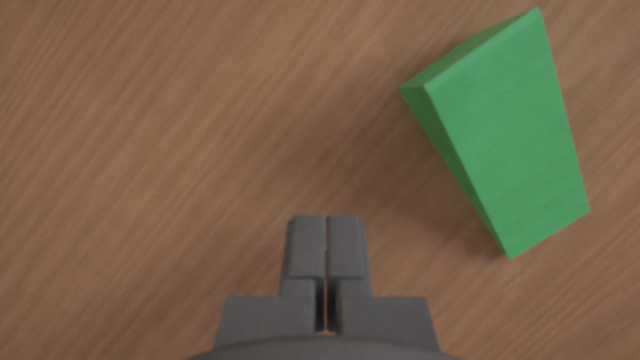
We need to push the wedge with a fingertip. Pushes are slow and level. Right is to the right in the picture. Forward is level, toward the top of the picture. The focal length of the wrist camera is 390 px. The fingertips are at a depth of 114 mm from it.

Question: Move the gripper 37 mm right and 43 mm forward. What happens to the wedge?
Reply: It slides, and turns clockwise by about 35° (seen from above).

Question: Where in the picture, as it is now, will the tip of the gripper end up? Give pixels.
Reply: [462, 91]

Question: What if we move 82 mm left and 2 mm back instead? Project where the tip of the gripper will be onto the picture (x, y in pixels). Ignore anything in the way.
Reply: [50, 248]

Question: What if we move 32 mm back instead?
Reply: [325, 340]
